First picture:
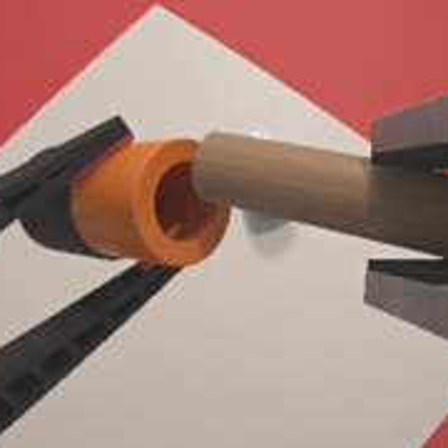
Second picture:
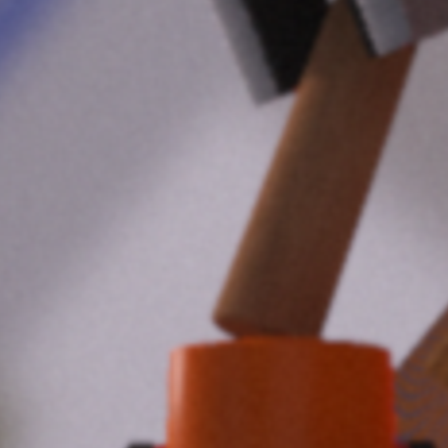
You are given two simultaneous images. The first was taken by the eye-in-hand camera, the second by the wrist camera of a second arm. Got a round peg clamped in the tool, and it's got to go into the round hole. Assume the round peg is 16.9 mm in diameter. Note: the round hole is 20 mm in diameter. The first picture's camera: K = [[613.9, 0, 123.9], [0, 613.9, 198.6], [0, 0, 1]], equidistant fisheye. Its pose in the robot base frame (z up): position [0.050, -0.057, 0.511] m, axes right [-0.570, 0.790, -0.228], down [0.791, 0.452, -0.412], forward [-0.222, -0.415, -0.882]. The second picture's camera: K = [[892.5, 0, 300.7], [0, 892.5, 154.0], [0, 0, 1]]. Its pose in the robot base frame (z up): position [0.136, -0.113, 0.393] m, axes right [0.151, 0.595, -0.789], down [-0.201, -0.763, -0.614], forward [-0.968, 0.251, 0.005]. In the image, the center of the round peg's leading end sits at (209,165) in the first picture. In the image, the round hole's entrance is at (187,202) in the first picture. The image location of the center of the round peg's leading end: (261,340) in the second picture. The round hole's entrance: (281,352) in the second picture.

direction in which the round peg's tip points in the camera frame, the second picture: [-0.32, 0.87, -0.38]
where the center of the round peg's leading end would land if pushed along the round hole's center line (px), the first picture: (201,165)
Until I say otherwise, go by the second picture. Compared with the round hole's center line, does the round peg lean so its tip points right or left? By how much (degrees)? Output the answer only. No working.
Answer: 19° left
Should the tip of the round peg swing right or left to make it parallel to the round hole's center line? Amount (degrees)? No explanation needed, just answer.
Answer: 19° right
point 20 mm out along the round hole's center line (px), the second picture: (281,213)
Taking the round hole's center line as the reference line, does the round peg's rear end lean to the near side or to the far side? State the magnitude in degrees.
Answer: 4° to the far side
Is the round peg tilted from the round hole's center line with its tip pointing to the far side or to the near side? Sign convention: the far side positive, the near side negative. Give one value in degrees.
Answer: -4
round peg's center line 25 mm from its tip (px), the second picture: (313,194)
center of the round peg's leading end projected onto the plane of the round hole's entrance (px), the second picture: (260,359)
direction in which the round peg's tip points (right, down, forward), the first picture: [-0.77, -0.20, 0.61]
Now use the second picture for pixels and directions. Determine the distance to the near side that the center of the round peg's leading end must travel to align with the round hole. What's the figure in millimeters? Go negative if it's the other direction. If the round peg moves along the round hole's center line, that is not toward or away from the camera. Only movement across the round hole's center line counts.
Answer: 10
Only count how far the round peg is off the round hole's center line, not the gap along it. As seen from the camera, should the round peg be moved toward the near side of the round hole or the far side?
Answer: near
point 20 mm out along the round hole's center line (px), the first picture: (247,204)
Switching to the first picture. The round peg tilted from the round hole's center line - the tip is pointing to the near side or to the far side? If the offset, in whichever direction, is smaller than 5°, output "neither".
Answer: near side
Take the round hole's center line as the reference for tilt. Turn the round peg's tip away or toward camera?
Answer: away
